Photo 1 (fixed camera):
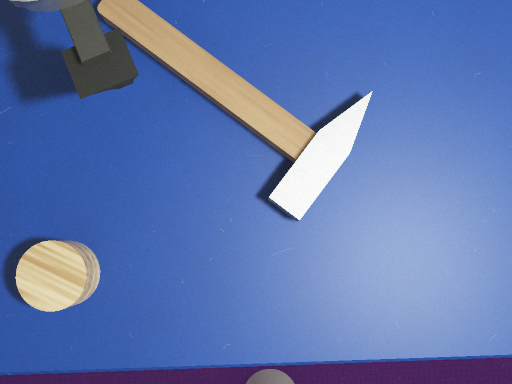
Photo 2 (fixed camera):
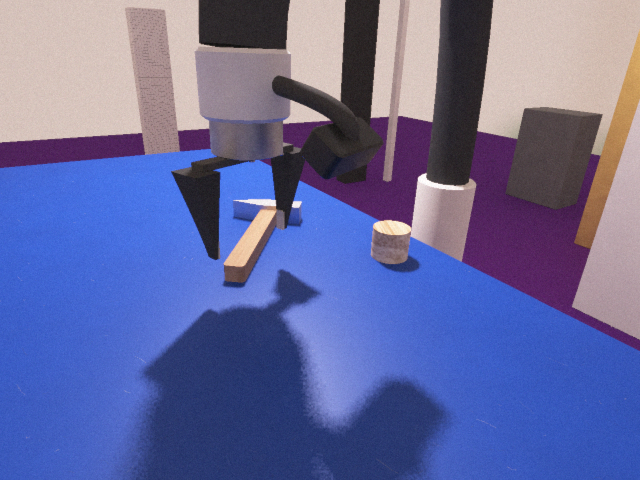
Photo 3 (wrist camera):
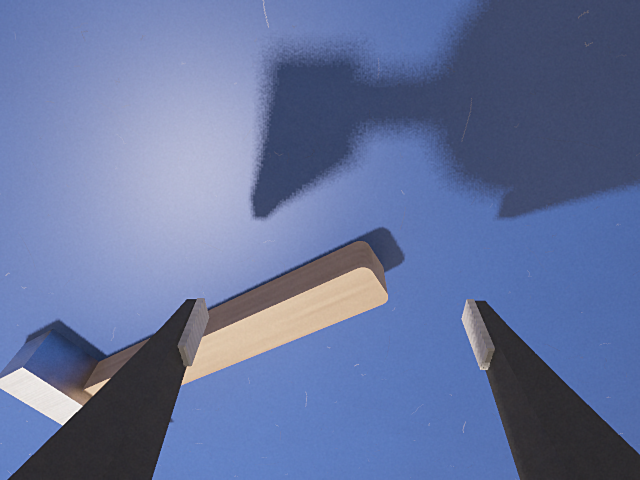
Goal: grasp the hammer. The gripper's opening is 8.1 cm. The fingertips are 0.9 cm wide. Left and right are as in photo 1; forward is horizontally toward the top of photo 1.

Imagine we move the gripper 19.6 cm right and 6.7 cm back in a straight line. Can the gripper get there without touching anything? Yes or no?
Yes
